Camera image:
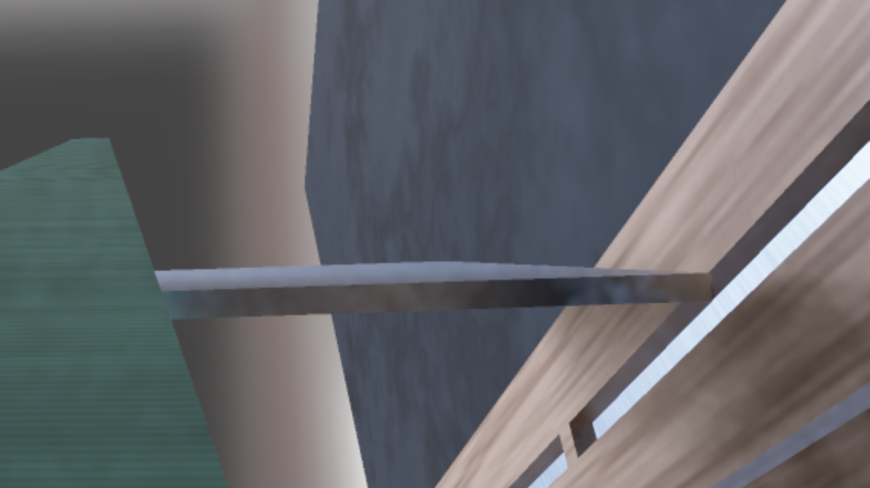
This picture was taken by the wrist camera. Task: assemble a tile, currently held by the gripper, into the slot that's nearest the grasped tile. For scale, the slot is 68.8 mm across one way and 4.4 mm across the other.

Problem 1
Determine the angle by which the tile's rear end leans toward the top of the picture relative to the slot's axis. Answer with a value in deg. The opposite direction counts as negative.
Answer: -1
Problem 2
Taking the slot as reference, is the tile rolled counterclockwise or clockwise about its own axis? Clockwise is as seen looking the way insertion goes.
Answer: Clockwise
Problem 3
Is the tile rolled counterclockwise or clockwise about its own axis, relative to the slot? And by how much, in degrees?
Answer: 28° clockwise
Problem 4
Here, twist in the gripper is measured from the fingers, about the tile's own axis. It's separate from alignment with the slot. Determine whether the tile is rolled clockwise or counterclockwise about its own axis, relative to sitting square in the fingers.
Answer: Counterclockwise
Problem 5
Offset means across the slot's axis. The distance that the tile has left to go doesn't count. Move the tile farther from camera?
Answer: No
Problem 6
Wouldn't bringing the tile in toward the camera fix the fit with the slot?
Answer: Yes
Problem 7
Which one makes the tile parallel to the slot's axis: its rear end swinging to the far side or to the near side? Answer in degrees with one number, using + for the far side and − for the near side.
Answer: 2
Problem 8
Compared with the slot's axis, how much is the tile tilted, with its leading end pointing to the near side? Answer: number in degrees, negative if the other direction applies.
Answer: -2
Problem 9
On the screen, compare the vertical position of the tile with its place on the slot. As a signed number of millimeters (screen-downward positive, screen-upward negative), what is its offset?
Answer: -5.4 mm
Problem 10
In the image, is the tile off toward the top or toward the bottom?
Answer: Top
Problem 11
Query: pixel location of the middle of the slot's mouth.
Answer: (686, 325)
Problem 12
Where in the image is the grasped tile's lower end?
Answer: (541, 275)
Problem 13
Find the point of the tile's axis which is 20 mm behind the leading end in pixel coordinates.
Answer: (361, 281)
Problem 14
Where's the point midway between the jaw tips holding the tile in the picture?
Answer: (96, 240)
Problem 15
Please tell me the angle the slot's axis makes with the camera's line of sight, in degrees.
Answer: 64
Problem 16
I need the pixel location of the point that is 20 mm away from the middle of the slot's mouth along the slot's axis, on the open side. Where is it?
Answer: (476, 329)
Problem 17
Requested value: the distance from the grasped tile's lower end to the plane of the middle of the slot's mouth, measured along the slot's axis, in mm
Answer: 8.3
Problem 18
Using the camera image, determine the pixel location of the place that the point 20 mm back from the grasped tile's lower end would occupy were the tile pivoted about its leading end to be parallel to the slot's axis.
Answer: (360, 279)
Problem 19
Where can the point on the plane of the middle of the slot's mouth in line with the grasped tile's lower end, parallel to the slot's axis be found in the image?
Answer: (617, 273)
